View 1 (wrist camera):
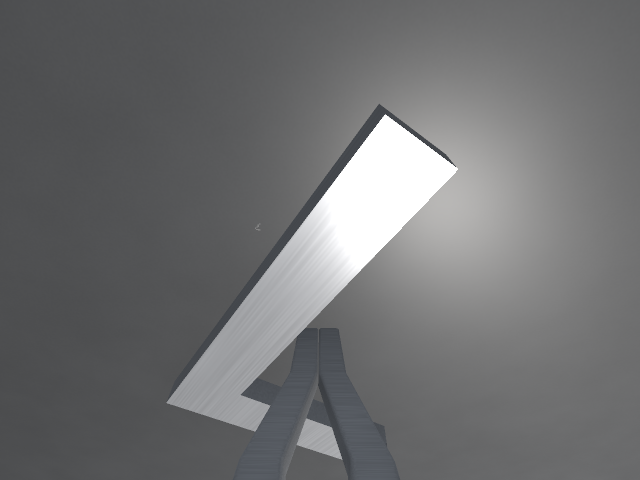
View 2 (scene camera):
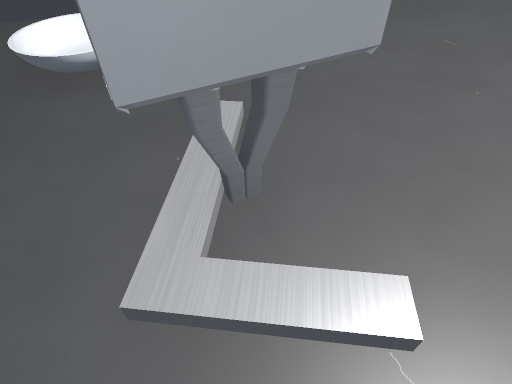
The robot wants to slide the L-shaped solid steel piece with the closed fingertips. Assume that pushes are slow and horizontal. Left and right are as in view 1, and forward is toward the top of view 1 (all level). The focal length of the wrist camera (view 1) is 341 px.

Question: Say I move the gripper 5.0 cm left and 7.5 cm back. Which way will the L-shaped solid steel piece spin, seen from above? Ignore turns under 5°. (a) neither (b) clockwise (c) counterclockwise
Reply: a

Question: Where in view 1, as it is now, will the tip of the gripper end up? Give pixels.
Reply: [229, 426]
